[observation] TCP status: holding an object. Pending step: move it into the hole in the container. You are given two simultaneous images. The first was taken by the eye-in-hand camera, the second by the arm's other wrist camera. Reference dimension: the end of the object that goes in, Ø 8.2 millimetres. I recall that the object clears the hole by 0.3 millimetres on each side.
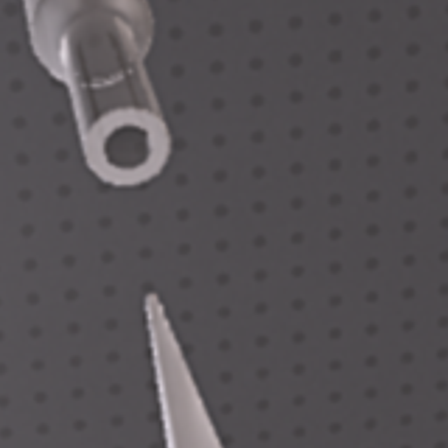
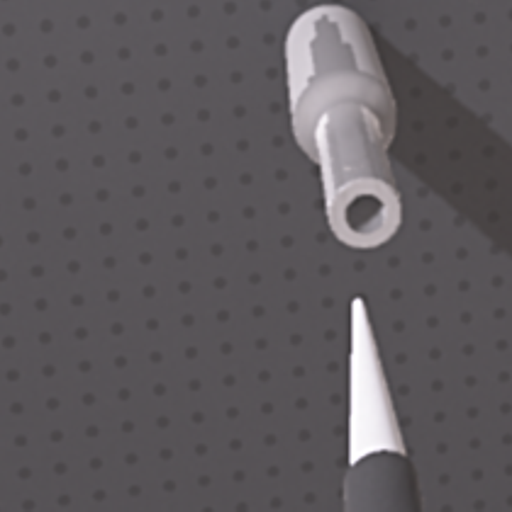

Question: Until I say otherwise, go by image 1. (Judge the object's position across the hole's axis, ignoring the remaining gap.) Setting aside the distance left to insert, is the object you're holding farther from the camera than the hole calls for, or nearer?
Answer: Farther
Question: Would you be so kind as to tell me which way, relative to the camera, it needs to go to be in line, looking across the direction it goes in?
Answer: Toward the camera
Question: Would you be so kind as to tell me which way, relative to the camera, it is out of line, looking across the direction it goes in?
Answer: Away from the camera
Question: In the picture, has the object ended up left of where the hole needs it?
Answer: Yes
